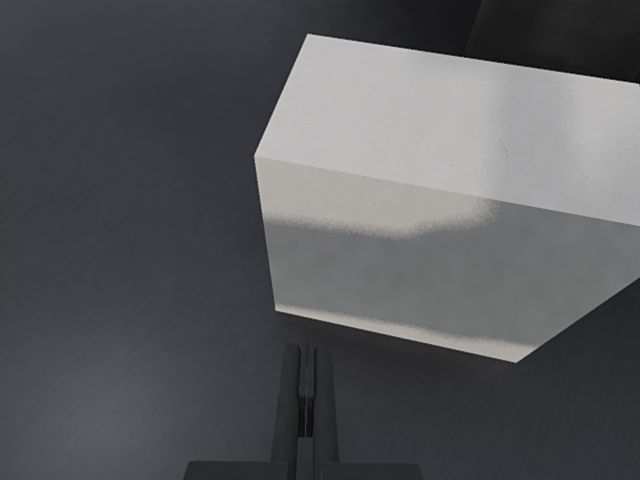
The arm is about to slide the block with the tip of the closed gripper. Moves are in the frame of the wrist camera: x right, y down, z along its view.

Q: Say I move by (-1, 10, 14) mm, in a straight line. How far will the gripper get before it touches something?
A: All the way

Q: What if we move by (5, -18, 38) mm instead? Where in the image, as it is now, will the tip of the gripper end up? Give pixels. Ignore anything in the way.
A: (327, 269)

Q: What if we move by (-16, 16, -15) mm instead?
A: (218, 468)

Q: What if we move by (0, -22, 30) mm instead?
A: (310, 258)
